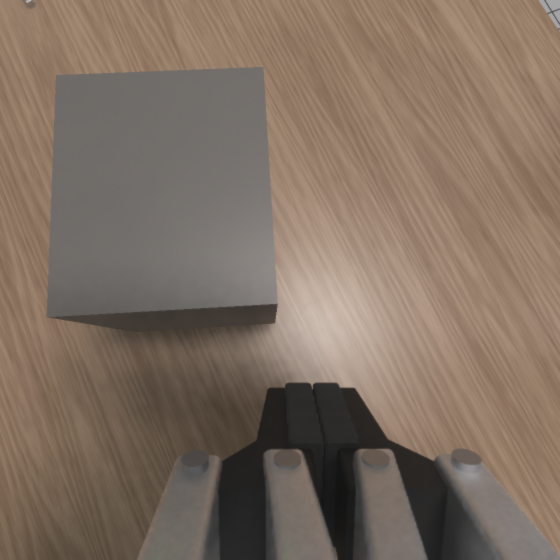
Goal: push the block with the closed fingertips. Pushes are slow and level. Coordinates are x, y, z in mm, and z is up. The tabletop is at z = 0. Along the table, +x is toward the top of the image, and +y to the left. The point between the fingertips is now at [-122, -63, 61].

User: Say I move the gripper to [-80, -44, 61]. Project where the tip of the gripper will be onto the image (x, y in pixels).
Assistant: [239, 260]

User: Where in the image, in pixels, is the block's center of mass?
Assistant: [187, 223]

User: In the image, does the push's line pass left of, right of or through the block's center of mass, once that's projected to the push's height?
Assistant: Right of it

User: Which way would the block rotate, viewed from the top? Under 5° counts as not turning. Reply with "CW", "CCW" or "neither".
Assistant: CCW
